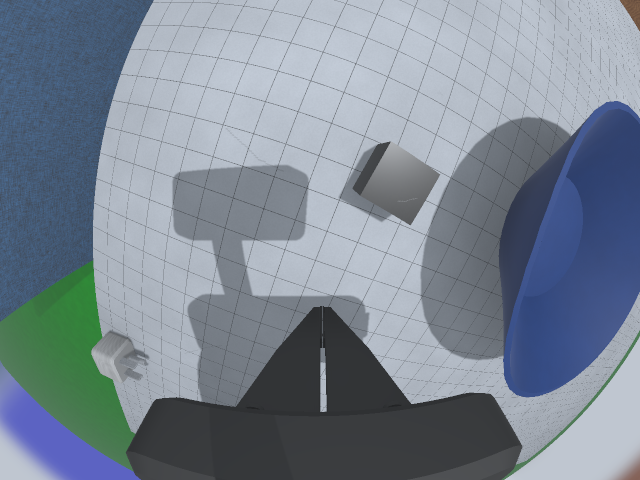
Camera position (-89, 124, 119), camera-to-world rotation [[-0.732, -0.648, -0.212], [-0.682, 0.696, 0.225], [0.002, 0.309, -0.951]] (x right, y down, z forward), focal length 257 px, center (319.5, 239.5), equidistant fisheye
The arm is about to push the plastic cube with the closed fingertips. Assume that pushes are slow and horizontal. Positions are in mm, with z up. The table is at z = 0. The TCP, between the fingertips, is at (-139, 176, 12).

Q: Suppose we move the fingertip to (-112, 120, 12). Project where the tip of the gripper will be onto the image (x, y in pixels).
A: (366, 190)

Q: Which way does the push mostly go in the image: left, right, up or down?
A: up

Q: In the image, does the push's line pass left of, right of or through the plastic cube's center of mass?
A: Left of it

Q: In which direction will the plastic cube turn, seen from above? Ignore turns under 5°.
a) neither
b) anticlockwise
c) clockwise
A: c

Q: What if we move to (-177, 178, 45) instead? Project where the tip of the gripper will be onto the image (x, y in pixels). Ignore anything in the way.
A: (379, 397)

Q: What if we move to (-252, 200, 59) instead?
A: (426, 463)

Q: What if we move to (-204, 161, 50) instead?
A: (441, 402)
